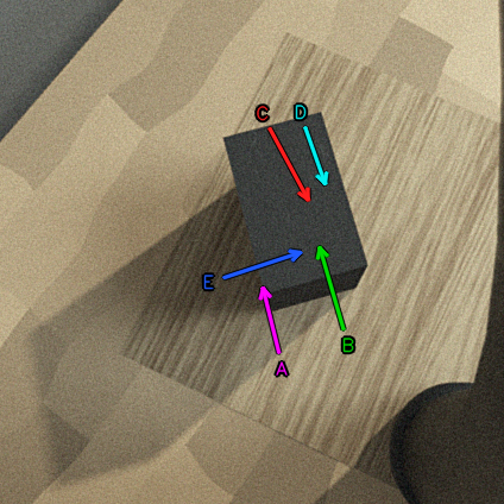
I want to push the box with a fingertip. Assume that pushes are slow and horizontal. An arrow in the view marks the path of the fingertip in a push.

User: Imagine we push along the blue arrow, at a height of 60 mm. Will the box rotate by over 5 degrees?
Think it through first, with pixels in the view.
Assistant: The push goes from [224, 277] to [300, 252].
In the view, it goes mostly right.
The center of mass is at [295, 219]. Projected to the push's height, it's at [294, 211].
The push's line passes below the center of mass.
Pushing right, below the center of mass, turns it counterclockwise.
Answer: Yes.
